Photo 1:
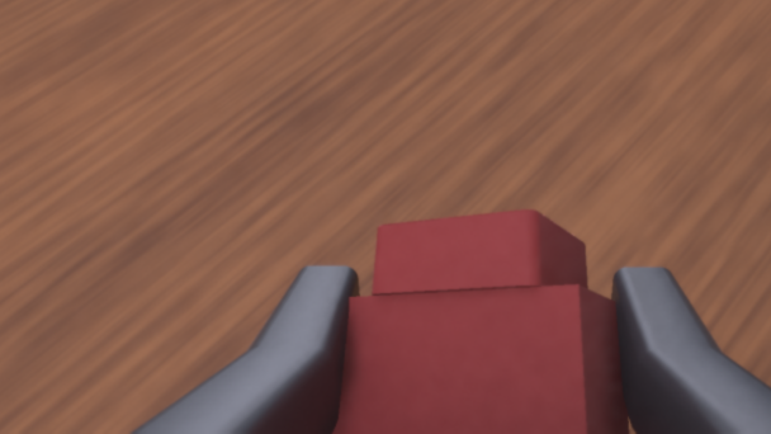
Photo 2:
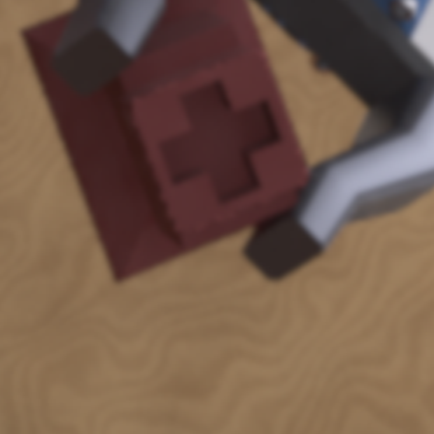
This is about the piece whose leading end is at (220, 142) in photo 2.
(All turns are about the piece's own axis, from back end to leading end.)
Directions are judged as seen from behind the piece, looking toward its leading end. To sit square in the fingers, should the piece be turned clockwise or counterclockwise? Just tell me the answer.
Clockwise

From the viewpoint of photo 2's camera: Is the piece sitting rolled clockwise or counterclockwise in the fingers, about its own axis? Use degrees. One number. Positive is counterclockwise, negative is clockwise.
-24
